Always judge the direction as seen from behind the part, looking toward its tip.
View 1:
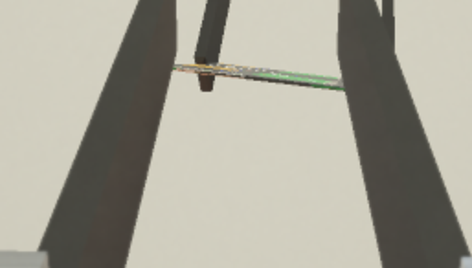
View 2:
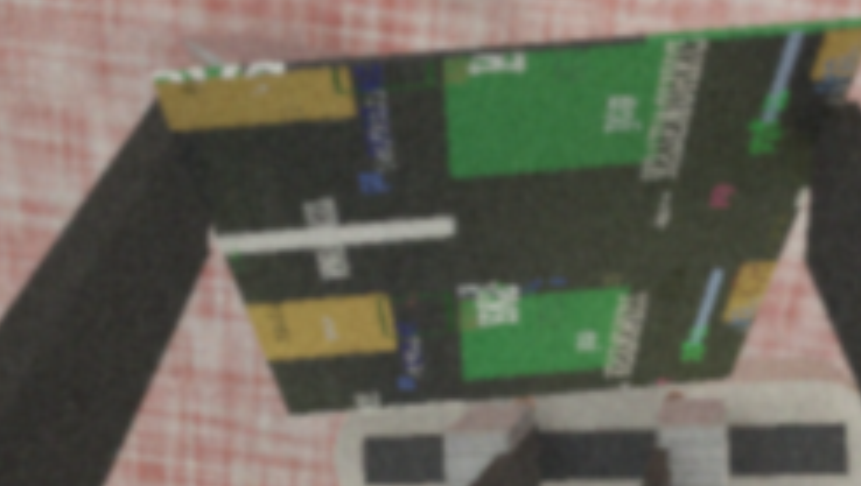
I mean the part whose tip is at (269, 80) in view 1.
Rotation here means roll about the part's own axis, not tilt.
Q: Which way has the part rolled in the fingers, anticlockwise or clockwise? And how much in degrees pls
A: Anticlockwise, 6 deg
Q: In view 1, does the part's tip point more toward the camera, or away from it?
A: Toward
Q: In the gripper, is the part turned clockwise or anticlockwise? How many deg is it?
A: Anticlockwise, 6 deg
